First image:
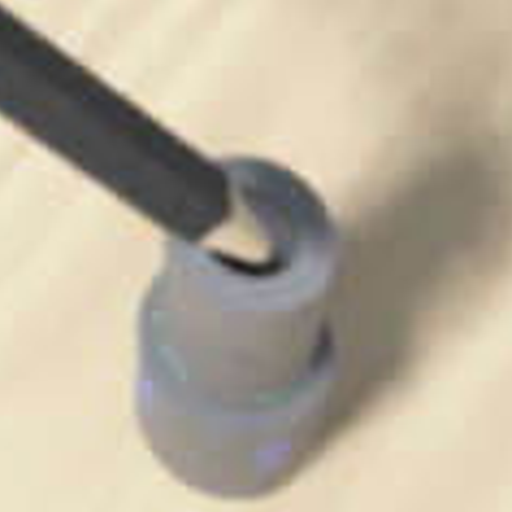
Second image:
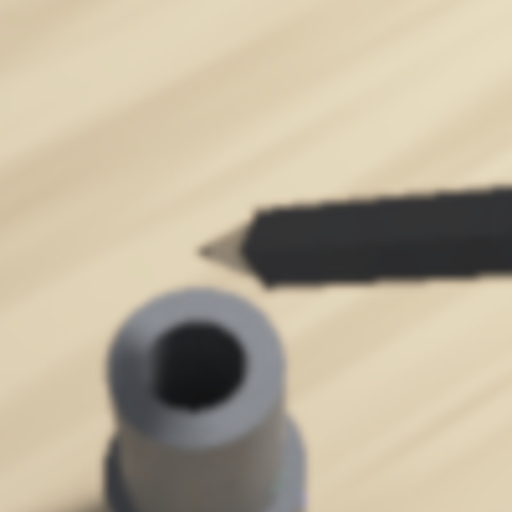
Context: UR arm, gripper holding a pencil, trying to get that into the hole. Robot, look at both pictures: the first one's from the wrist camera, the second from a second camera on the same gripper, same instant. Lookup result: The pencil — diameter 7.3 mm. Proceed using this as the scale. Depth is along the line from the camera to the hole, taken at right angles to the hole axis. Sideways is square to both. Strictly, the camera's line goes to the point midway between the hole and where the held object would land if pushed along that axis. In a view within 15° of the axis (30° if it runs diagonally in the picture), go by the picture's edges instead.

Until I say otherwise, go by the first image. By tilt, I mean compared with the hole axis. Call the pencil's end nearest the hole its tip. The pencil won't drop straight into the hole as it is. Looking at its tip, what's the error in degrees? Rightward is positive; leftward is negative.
+33°
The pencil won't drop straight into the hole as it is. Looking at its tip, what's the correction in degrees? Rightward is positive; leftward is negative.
-33°
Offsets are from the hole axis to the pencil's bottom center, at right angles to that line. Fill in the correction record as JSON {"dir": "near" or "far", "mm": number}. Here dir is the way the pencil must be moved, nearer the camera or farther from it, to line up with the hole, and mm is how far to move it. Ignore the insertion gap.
{"dir": "far", "mm": 6}
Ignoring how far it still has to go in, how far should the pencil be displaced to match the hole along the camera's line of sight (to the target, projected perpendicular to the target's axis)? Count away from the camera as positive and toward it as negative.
+6 mm
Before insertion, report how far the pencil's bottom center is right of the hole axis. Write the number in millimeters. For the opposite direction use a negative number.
3
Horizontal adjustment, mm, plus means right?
-3 mm
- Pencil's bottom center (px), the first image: (279, 262)
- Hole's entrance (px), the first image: (250, 232)
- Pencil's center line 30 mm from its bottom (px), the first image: (64, 107)
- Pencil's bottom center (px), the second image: (201, 252)
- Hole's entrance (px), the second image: (196, 366)
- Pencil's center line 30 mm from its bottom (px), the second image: (407, 237)
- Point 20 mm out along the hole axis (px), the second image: (189, 290)
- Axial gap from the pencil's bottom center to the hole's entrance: 11 mm
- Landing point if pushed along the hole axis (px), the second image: (205, 296)
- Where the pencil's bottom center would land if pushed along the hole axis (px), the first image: (271, 303)
